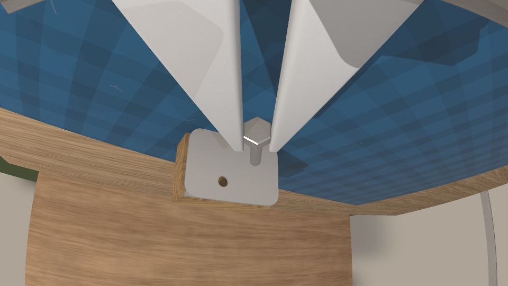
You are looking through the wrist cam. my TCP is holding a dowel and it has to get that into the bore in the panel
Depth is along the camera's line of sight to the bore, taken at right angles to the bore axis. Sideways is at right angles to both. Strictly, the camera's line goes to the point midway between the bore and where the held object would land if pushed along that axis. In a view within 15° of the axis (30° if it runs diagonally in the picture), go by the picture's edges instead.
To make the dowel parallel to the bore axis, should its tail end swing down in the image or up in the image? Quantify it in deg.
down, 16°
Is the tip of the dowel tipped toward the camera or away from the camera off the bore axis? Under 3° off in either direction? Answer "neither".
away
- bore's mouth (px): [223, 181]
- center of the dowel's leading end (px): [255, 161]
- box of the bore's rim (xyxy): [218, 176, 228, 186]
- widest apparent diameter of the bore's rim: 11 px
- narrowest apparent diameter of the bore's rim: 10 px
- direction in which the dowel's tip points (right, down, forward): [-0.02, 0.41, 0.91]
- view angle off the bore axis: 27°
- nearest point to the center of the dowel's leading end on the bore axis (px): [254, 163]
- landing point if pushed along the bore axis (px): [223, 179]
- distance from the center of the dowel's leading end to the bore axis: 1.4 mm
